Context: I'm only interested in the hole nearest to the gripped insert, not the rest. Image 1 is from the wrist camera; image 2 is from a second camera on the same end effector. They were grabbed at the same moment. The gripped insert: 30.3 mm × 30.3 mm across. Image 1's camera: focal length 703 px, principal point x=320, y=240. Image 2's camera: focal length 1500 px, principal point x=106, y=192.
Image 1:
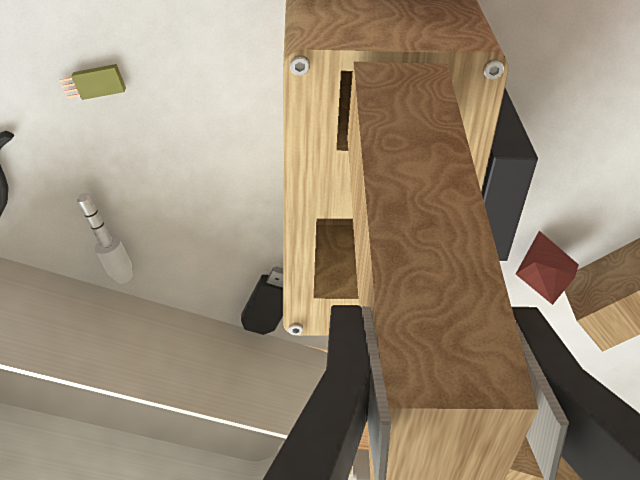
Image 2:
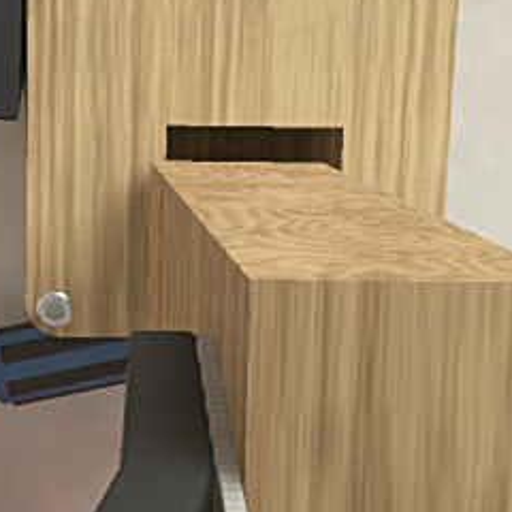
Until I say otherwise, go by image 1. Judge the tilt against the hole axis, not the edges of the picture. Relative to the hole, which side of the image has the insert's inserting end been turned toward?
Right

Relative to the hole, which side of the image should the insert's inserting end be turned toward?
Left

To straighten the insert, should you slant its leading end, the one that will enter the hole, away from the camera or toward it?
away

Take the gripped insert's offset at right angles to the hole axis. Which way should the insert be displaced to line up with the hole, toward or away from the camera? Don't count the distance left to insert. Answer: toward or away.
away

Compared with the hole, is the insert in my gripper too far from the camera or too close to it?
It's too close to the camera.

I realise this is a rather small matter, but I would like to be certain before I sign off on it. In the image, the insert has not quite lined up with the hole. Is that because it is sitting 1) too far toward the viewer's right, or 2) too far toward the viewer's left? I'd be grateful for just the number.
1

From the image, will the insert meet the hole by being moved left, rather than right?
Yes
